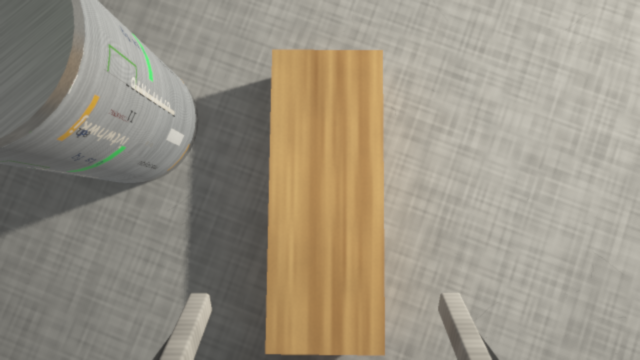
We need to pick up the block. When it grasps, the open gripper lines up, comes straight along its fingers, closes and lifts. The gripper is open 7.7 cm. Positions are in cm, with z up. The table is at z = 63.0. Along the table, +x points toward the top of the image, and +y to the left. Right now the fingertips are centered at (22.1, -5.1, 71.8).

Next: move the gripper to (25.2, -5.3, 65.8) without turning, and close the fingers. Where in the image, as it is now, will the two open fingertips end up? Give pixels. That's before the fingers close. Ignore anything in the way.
(253, 211) and (404, 211)

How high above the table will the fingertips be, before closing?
2.8 cm

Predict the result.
It's held firmly, and lifts cleanly.

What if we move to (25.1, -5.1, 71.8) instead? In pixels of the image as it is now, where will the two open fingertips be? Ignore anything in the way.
(213, 212) and (435, 211)

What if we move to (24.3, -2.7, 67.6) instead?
(188, 231) and (355, 230)
